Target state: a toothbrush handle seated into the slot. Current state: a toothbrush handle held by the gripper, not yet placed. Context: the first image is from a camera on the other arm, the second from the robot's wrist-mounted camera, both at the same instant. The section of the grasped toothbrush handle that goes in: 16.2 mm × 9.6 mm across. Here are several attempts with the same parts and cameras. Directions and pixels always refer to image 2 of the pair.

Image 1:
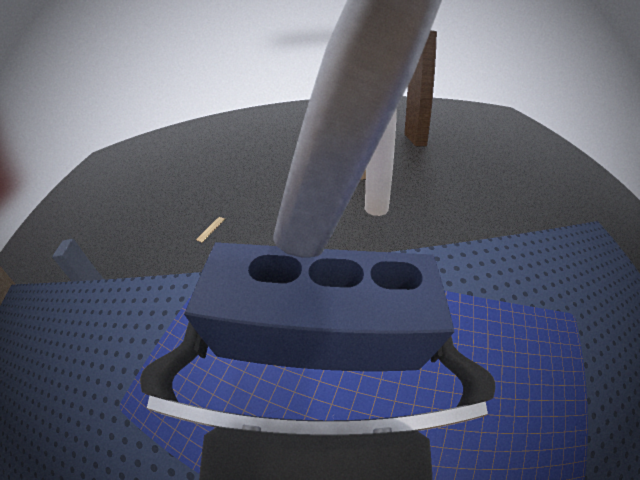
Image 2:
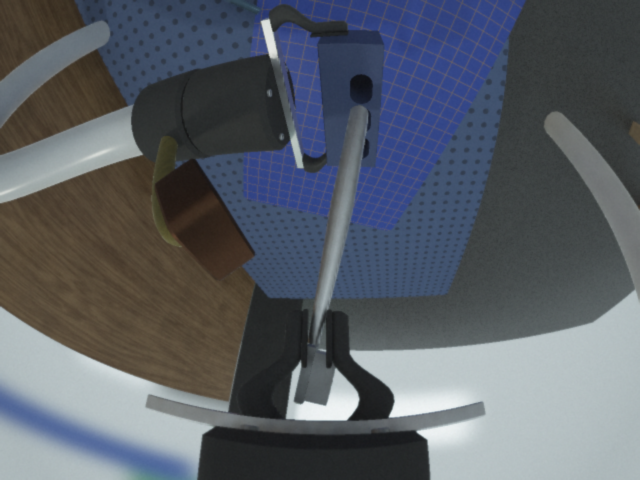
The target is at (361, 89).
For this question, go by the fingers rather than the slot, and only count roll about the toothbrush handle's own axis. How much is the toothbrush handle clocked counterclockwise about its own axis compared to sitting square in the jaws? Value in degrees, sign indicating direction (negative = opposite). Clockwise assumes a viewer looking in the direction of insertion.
8

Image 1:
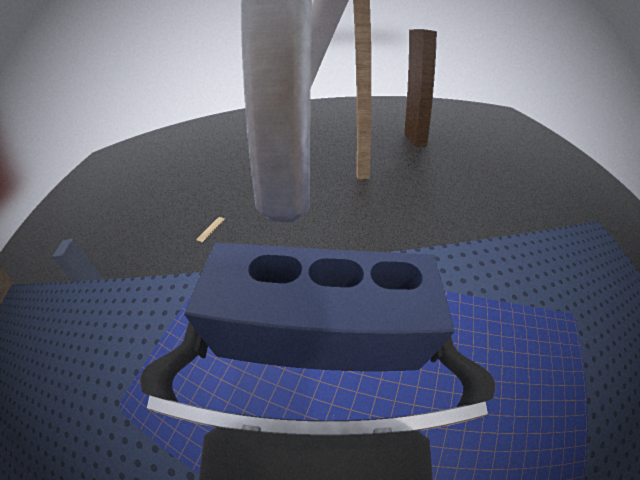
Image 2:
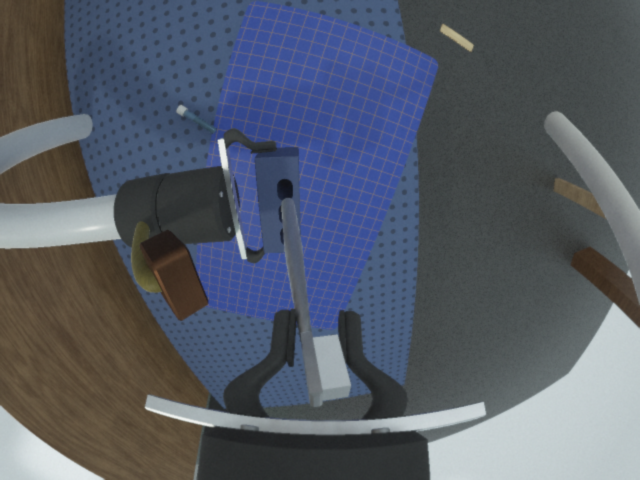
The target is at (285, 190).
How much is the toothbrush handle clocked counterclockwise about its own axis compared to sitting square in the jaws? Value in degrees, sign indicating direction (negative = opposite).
1

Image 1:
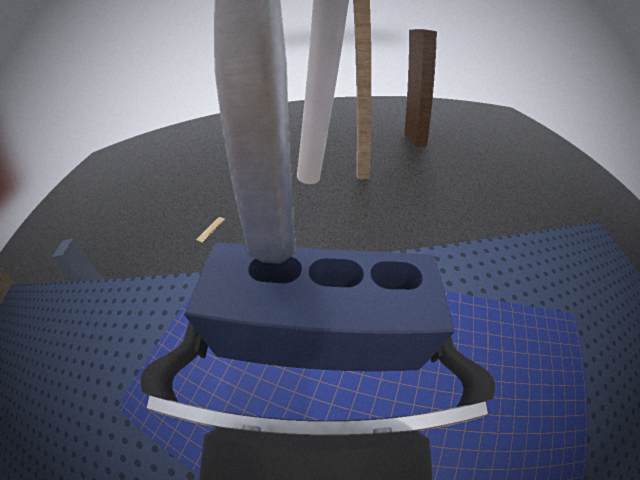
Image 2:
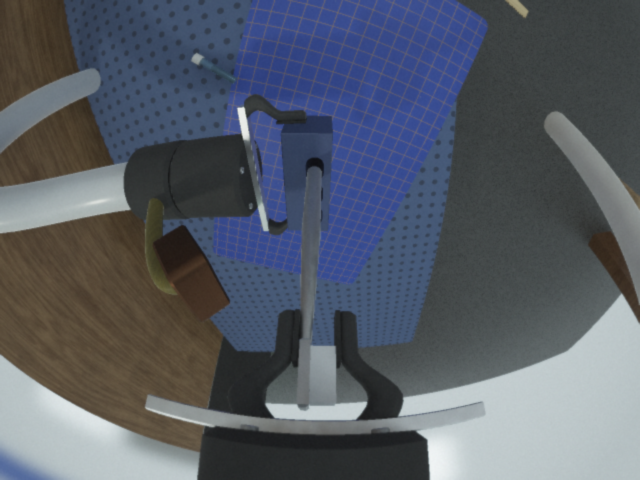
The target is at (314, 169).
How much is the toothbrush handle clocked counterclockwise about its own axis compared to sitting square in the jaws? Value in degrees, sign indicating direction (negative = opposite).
0

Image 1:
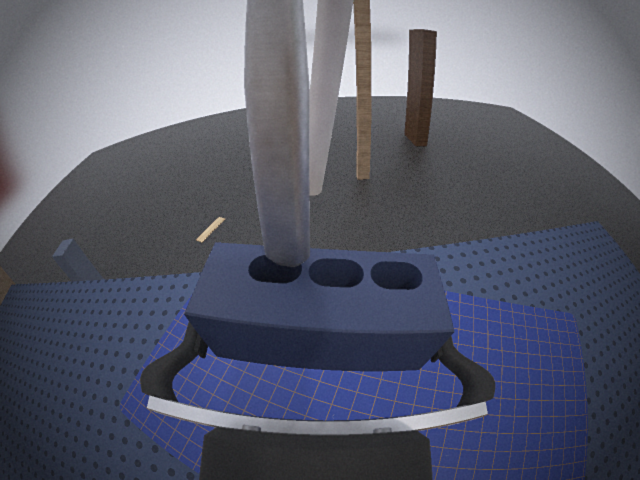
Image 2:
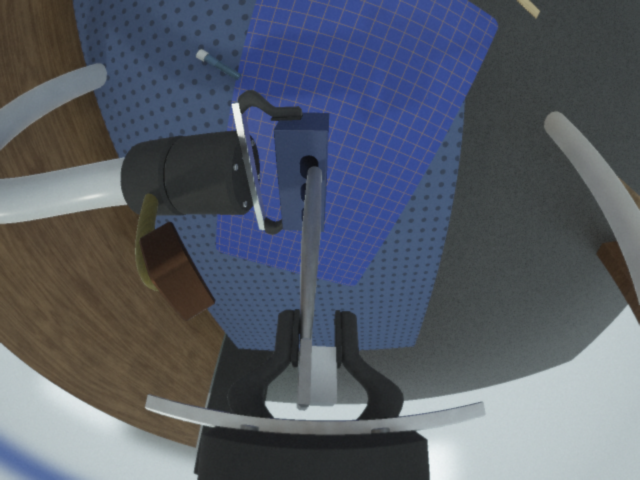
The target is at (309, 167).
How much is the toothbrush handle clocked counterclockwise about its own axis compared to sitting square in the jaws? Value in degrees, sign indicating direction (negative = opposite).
-6

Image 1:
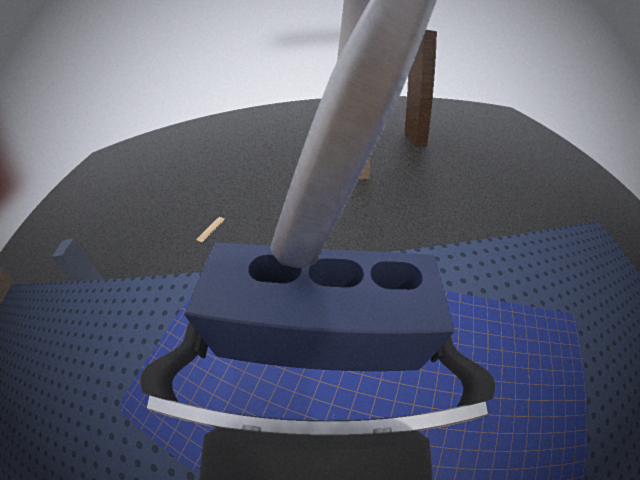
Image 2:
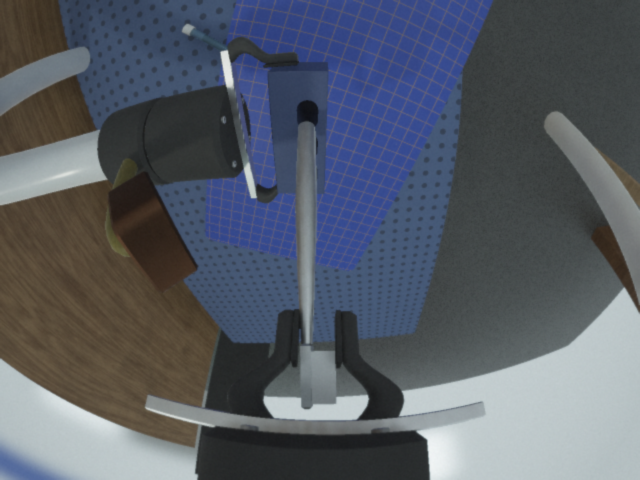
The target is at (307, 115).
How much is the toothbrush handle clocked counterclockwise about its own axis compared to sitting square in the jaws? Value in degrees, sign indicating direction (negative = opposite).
5

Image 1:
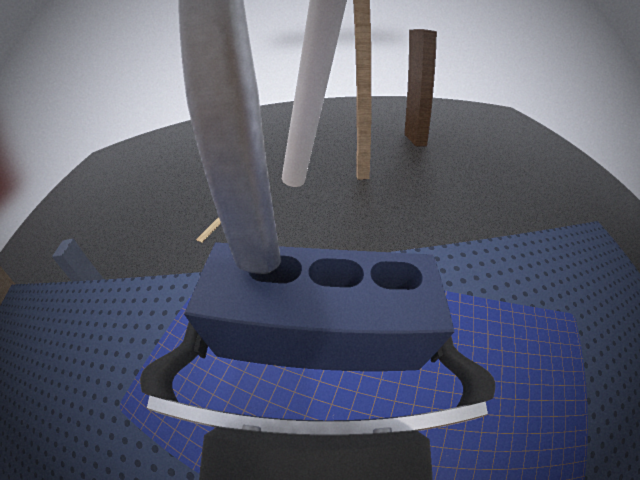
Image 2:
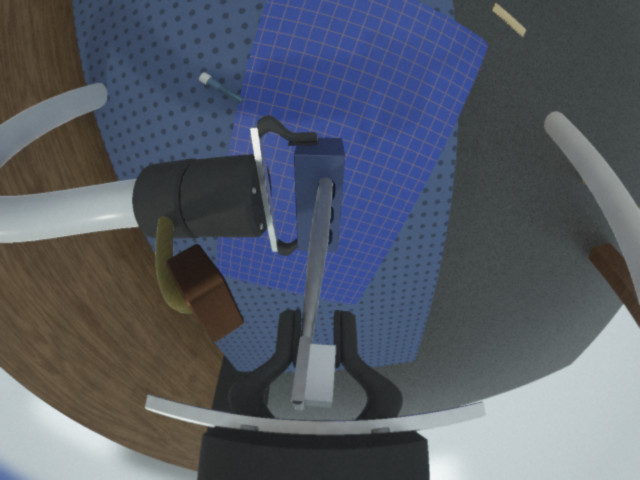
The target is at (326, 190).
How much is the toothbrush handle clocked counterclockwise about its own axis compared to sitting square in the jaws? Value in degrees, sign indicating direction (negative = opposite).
0
